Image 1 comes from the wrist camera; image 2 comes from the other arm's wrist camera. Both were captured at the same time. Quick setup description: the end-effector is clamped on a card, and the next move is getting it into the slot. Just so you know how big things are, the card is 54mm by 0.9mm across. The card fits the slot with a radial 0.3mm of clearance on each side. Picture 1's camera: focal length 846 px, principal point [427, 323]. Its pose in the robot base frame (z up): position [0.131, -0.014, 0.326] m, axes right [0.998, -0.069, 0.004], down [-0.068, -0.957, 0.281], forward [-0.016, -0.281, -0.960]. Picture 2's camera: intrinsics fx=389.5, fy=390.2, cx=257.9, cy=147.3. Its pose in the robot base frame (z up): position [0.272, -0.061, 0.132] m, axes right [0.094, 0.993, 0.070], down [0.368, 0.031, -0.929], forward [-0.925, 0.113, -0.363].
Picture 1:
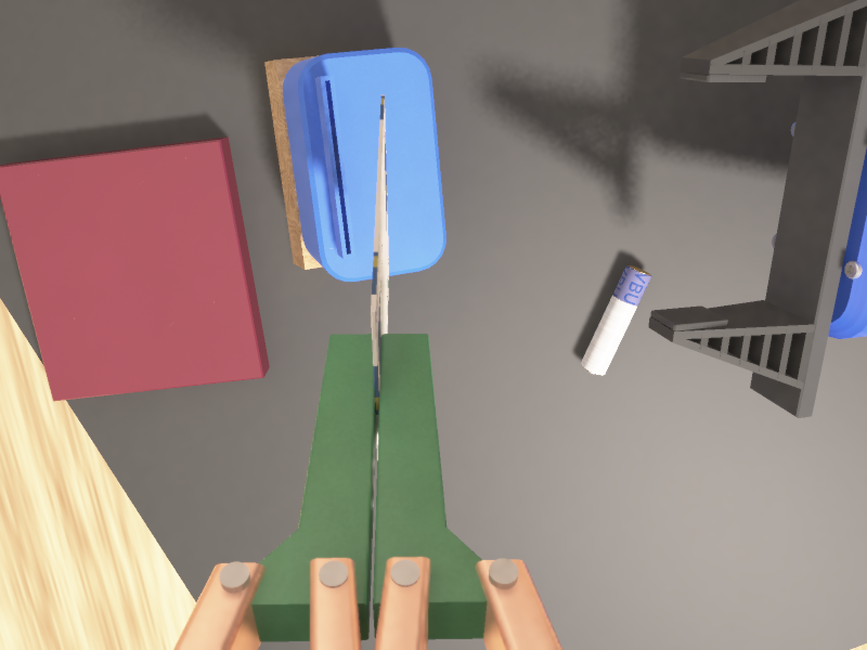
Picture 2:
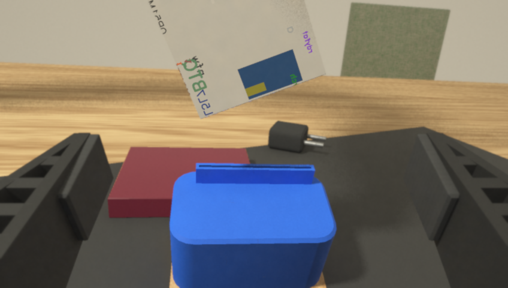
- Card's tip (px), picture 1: [385, 187]
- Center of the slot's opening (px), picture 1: [338, 169]
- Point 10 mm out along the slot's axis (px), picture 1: [345, 172]
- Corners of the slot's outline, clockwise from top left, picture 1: [325, 83], [330, 83], [350, 251], [346, 252]
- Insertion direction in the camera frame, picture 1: [-0.29, -0.24, 0.92]
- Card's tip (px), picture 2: [262, 96]
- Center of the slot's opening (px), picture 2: [256, 166]
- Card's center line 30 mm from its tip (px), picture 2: [235, 24]
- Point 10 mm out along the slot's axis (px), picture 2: [258, 150]
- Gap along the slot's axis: 42 mm
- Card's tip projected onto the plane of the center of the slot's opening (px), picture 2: [252, 173]
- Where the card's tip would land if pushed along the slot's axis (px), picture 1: [353, 175]

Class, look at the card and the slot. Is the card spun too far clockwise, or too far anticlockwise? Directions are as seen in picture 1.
clockwise

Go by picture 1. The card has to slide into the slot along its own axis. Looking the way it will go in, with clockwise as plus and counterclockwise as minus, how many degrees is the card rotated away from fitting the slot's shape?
+2°

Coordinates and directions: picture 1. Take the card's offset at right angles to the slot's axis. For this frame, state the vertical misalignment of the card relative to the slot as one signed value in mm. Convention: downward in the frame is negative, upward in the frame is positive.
-2 mm

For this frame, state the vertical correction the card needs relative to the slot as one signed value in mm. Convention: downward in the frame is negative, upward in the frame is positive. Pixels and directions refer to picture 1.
+2 mm

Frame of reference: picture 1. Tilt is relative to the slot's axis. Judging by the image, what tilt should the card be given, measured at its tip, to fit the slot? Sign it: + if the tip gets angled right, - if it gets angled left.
-14°

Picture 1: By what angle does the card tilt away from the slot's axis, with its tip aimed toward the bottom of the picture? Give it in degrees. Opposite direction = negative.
-26

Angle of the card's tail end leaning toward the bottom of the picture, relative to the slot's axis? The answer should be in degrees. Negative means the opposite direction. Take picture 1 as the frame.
26

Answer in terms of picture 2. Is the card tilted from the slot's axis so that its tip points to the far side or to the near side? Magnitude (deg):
Near side, 14°

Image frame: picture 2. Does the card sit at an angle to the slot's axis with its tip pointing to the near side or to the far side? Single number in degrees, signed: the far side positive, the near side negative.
-14

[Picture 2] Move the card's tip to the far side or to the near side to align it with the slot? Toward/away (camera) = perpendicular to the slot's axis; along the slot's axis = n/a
Far side
